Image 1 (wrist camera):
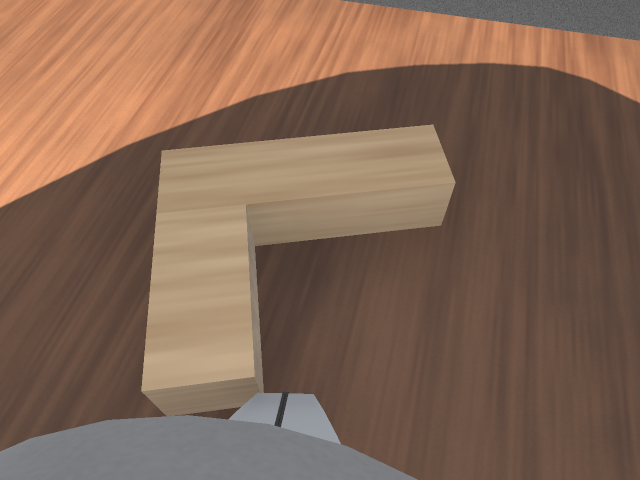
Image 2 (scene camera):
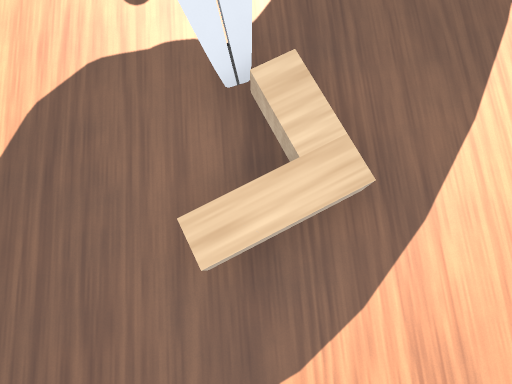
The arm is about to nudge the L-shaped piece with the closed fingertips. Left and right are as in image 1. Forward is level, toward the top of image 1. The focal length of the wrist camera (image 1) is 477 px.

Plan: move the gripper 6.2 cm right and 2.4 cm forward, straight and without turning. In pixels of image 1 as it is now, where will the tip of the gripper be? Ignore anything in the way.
[484, 326]

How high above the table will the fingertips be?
1.1 cm

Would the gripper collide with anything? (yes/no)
no
